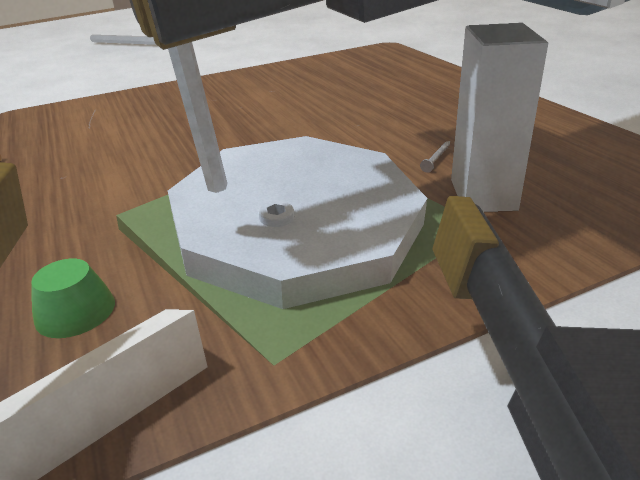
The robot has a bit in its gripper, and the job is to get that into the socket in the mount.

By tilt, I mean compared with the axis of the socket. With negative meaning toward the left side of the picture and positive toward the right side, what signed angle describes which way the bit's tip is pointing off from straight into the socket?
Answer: +6°
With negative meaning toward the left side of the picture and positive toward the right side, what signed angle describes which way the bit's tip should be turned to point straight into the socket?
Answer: -6°
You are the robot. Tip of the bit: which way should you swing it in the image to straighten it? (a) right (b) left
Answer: b
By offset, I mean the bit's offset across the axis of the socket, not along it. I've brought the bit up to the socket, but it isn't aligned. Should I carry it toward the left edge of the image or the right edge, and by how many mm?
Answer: The right edge, 18 mm
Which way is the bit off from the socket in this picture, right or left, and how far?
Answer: Left, 18 mm
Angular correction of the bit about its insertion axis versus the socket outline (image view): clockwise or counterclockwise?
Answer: counterclockwise
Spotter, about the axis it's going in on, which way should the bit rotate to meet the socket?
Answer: Counterclockwise
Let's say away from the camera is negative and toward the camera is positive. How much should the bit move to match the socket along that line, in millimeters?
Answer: -5 mm
